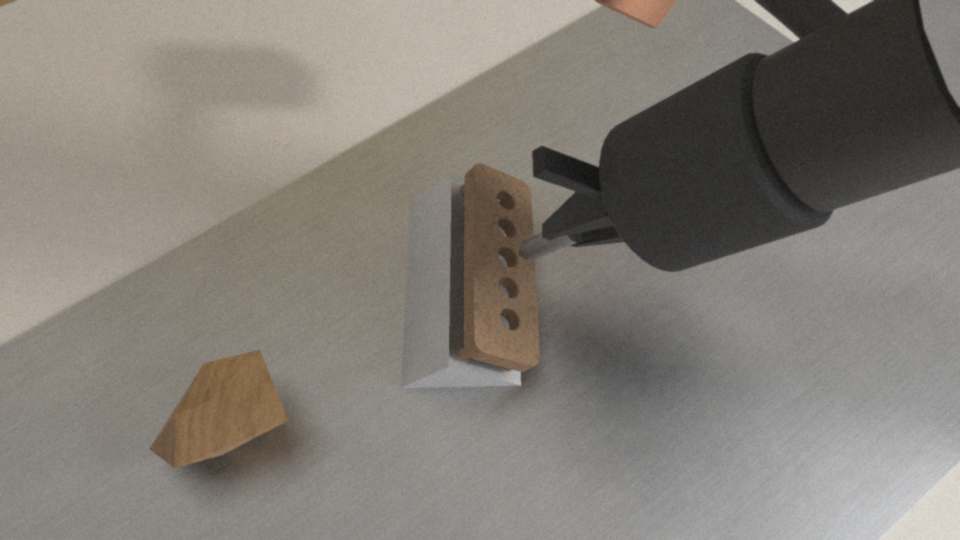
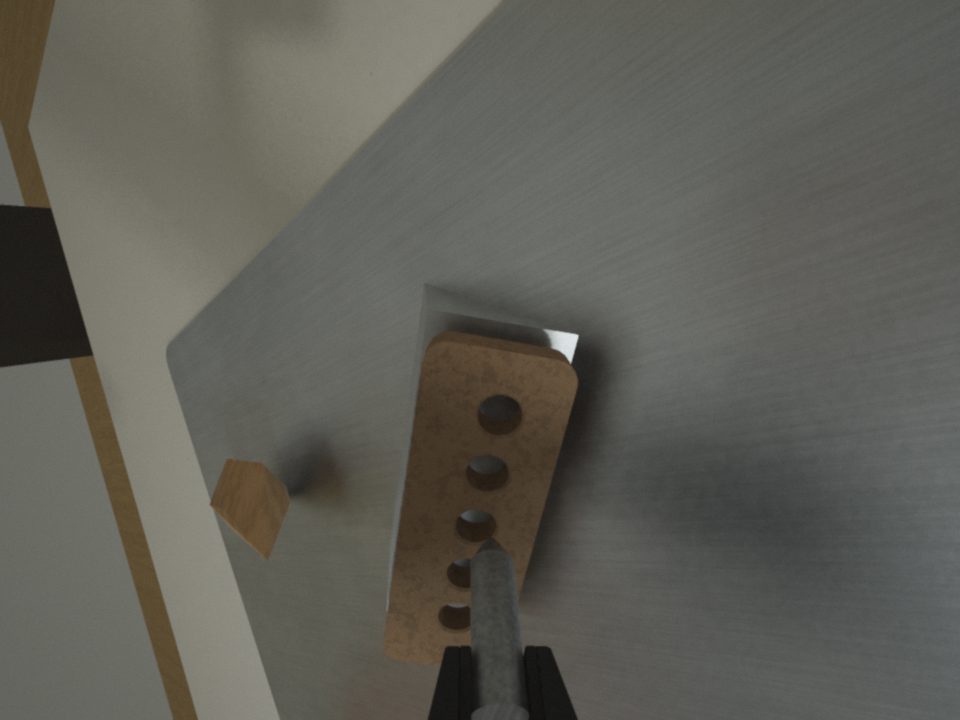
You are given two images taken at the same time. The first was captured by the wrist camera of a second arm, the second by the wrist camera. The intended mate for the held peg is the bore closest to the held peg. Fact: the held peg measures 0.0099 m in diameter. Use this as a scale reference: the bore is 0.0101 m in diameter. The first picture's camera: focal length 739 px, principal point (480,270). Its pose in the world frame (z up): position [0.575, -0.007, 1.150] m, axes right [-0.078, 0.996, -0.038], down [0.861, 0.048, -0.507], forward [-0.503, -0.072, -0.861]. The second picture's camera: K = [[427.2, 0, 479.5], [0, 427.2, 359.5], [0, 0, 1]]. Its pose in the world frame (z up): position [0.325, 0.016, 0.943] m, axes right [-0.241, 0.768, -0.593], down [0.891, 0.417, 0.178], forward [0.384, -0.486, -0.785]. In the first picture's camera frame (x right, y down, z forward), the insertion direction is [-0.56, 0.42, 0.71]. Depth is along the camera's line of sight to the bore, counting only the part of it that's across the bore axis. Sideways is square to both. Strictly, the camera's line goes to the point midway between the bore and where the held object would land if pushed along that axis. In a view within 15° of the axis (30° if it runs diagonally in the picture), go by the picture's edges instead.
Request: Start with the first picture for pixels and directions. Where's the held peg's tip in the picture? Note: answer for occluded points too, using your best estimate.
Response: (520,253)
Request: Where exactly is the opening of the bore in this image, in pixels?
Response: (508,256)
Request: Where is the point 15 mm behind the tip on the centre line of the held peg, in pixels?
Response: (542,244)
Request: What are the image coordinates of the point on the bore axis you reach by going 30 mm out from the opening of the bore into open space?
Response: (550,225)
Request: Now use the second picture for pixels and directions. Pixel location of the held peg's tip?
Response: (490,540)
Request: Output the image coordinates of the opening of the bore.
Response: (475,527)
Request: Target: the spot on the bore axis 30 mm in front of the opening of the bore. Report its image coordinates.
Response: (473,646)
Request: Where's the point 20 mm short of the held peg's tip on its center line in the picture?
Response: (495,628)
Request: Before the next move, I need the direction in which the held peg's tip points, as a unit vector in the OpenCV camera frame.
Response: [-0.02, -0.50, 0.87]
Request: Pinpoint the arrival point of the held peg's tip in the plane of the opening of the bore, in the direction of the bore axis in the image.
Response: (490,528)
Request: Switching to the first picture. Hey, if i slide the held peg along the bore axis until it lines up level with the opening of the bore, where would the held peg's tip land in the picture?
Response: (514,257)
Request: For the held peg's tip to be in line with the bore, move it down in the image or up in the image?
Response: Up
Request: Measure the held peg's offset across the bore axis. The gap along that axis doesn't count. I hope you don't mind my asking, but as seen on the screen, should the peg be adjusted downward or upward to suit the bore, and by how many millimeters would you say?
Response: Upward, 2 mm
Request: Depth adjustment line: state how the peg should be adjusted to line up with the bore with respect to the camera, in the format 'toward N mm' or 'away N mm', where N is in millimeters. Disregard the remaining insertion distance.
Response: toward 3 mm
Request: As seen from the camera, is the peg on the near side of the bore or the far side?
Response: far
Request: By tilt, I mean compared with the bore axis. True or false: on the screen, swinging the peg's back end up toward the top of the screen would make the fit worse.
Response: False
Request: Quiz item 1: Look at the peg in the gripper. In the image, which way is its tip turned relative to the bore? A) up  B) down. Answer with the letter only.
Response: A
